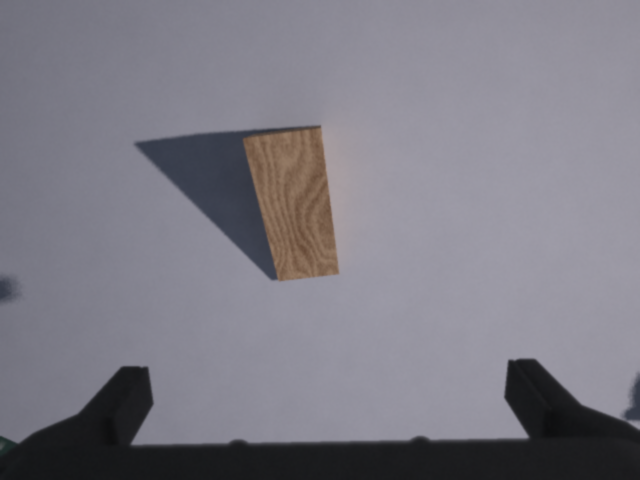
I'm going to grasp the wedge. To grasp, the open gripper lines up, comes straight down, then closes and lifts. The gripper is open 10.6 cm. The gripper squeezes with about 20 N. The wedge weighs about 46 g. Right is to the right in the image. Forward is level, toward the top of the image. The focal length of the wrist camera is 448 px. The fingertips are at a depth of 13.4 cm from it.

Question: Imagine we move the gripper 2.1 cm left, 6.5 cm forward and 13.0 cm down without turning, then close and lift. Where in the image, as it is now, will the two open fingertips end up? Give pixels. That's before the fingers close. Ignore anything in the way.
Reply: [187, 137] and [384, 132]

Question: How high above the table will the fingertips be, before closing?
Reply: 1.5 cm

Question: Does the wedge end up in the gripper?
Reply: Yes

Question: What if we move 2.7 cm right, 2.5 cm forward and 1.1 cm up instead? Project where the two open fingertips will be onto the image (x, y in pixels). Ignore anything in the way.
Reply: [228, 325] and [637, 317]

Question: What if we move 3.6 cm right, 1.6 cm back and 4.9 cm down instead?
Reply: [284, 347] and [540, 342]

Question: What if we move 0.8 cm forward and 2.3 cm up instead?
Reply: [114, 411] and [545, 404]

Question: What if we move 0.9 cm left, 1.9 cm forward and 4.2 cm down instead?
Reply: [163, 276] and [443, 270]
